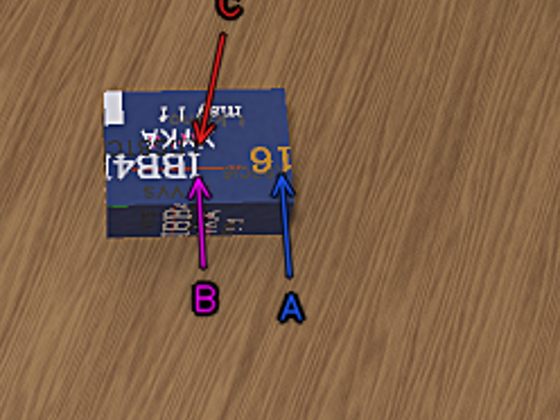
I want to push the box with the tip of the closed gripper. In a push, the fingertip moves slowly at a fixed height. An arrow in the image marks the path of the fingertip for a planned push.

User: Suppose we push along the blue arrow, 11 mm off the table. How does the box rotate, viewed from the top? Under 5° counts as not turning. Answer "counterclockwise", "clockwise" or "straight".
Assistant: counterclockwise
